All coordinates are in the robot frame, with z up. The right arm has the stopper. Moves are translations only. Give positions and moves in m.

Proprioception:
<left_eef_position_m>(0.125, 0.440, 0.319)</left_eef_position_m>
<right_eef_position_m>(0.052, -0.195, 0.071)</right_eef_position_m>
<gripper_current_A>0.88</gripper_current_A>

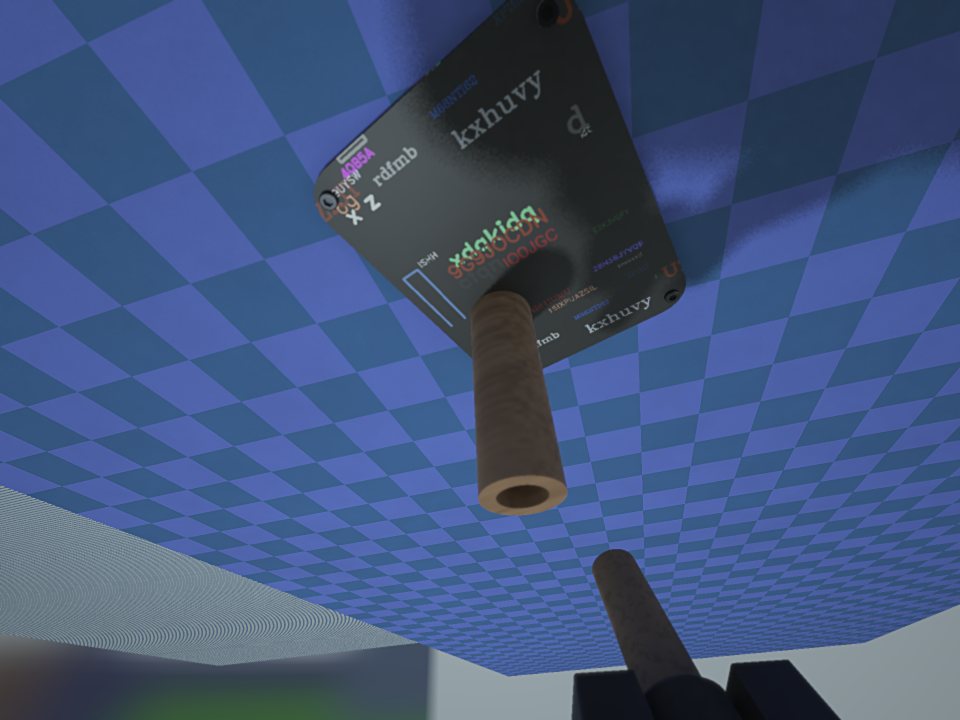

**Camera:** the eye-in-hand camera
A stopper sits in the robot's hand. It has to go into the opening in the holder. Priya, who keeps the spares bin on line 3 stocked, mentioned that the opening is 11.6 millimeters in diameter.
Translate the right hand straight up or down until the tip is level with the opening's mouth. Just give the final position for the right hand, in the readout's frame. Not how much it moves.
(0.052, -0.195, 0.062)
